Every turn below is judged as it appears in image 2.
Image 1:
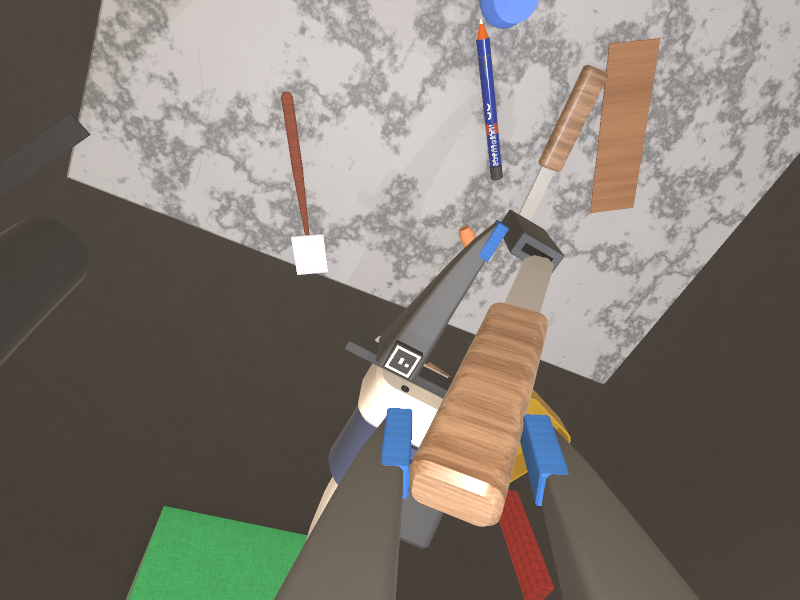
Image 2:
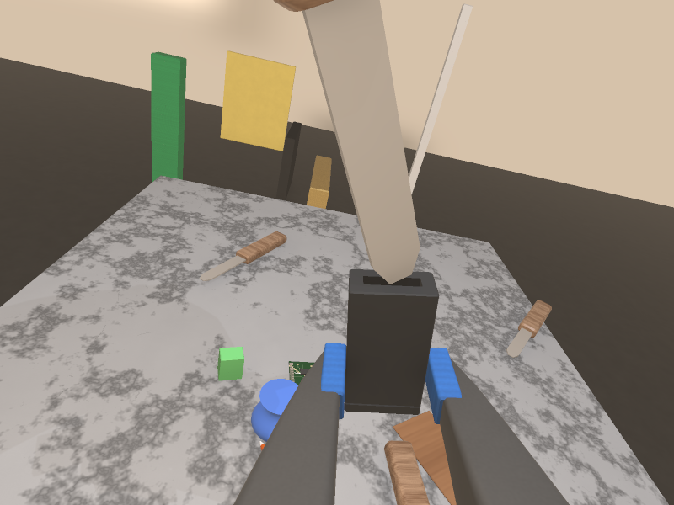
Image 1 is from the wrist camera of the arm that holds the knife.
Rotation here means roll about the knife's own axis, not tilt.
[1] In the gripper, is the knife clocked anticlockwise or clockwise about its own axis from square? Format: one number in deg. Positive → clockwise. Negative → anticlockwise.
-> 6
